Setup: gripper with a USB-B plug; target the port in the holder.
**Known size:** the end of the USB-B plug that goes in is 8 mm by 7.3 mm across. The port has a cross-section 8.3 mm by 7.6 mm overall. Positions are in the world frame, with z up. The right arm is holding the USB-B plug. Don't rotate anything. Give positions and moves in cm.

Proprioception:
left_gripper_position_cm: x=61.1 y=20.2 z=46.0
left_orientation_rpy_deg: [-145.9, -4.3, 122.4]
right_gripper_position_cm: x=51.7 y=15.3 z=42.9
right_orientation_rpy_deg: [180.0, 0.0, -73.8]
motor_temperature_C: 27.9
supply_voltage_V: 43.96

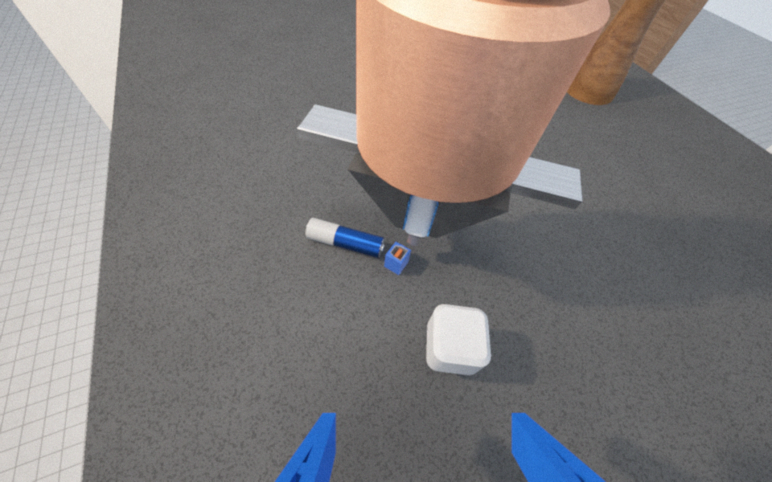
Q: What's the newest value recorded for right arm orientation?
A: [180.0, 0.0, -73.8]
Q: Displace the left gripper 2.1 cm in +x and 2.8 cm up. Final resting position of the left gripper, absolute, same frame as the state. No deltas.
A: x=63.2 y=20.2 z=48.8
